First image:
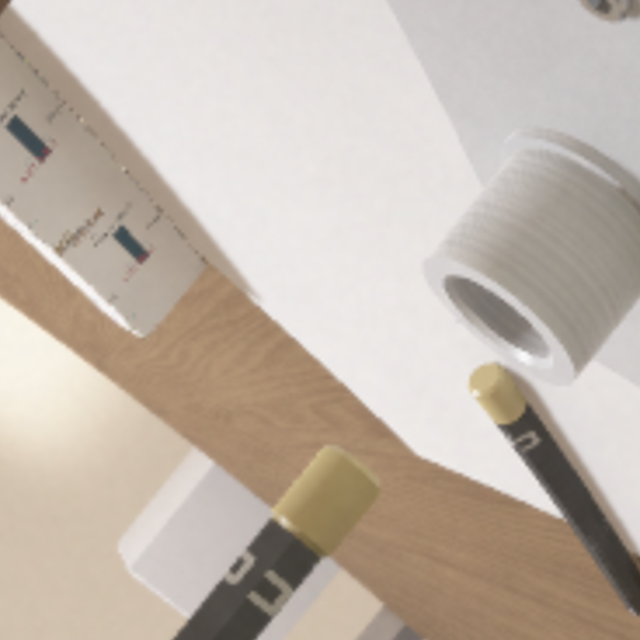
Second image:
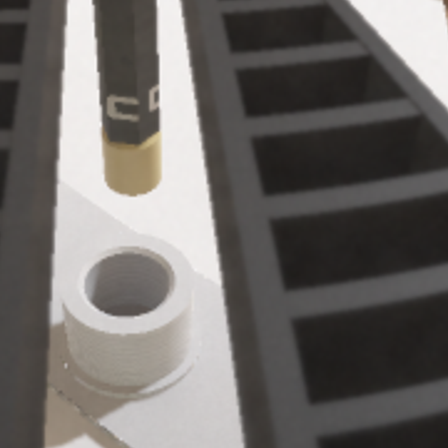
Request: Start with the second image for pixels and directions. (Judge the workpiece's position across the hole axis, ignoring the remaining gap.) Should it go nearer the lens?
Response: Yes
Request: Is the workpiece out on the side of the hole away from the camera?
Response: Yes
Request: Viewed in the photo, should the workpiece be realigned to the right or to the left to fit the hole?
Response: Left
